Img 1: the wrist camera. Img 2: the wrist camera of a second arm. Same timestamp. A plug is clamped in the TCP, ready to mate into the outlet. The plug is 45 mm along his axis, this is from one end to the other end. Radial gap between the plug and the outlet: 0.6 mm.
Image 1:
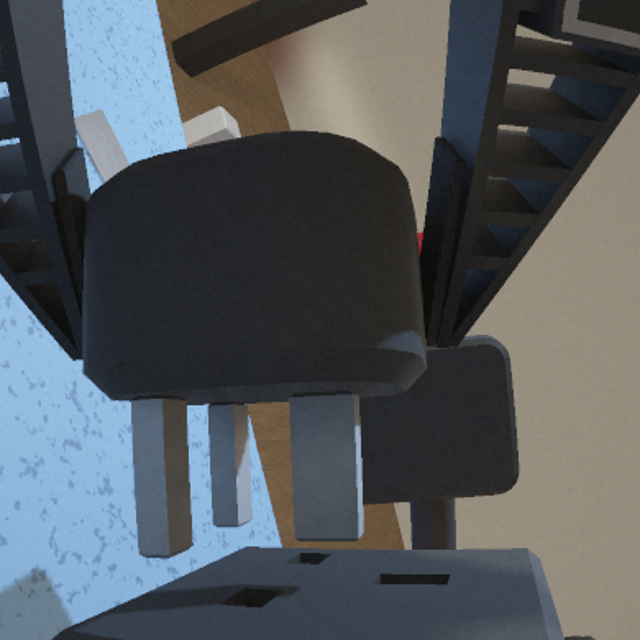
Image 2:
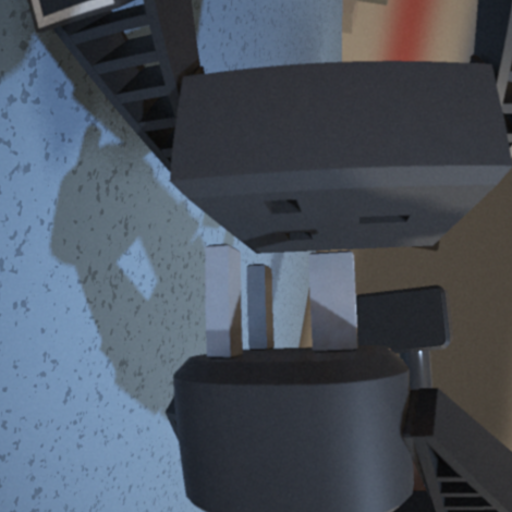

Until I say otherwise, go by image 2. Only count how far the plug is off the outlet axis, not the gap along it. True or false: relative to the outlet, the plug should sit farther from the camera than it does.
False

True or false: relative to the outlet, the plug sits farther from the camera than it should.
True

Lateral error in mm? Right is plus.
-9.9 mm

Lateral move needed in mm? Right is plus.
9.9 mm

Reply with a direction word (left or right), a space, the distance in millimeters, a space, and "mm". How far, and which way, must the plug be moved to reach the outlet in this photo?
right 9.9 mm
